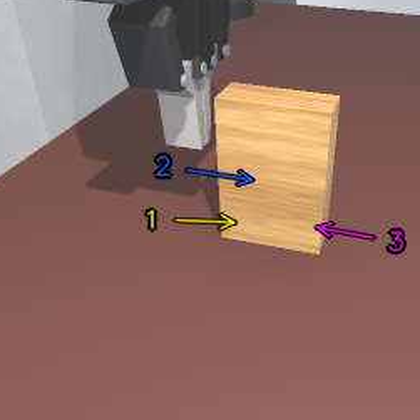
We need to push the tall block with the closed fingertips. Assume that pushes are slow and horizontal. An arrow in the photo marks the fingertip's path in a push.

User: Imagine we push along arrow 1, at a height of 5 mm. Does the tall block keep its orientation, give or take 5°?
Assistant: Yes.
